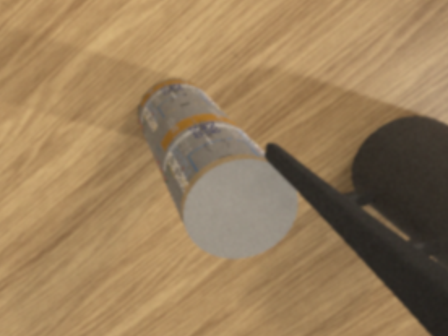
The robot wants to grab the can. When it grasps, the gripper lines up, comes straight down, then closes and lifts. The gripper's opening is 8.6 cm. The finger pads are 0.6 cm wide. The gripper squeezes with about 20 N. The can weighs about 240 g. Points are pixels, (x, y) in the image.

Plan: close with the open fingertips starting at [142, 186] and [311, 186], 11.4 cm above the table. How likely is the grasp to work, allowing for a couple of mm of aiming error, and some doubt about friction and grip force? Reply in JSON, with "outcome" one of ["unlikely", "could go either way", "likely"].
{"outcome": "likely"}
